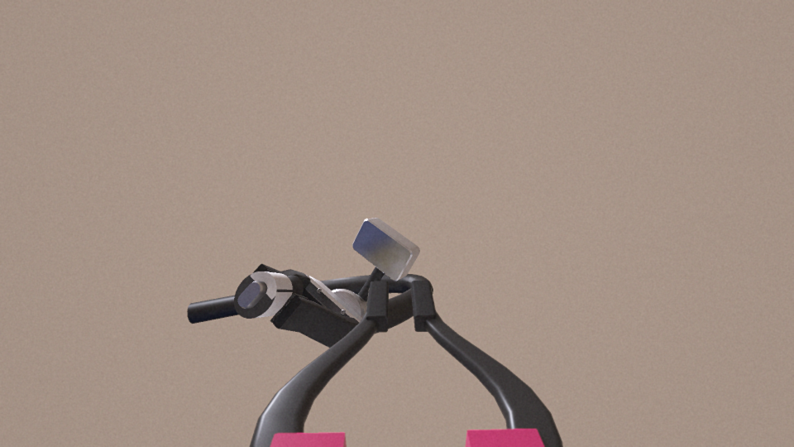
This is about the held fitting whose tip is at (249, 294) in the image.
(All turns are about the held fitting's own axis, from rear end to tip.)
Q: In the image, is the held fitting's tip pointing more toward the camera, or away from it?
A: Toward
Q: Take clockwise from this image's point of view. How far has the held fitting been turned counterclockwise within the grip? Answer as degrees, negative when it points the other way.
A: -5
